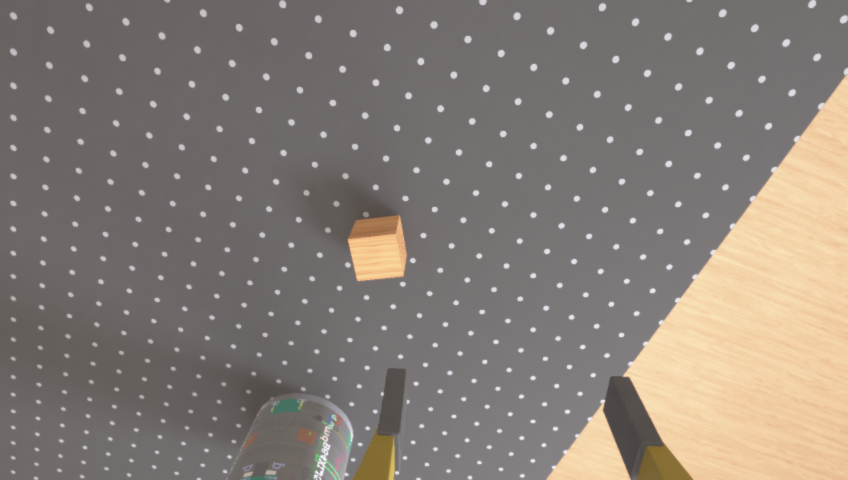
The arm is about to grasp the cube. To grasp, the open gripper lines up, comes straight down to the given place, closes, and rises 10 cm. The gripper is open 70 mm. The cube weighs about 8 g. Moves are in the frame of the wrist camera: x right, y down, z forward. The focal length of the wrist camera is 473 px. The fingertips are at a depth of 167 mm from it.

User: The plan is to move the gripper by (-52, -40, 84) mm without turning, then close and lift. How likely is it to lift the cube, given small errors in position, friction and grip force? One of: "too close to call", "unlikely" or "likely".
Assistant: likely
